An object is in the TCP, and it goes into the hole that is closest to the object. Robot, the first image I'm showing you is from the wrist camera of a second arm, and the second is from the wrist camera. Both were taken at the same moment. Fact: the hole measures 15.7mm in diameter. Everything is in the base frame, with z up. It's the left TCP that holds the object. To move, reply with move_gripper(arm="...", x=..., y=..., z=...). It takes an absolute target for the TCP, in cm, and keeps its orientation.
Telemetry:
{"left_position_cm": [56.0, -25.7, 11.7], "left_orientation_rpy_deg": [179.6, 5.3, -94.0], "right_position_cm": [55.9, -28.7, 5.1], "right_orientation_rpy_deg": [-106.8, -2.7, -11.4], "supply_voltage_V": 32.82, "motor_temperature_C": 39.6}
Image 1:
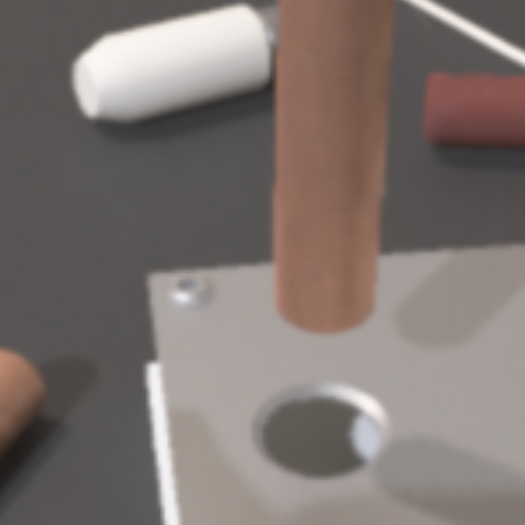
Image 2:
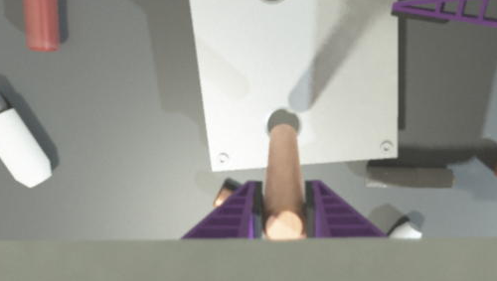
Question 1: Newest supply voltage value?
32.82 V

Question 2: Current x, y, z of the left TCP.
[56.0, -25.7, 11.7]

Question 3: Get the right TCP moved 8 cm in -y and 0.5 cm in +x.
move_gripper(arm="right", x=56.4, y=-36.7, z=5.1)
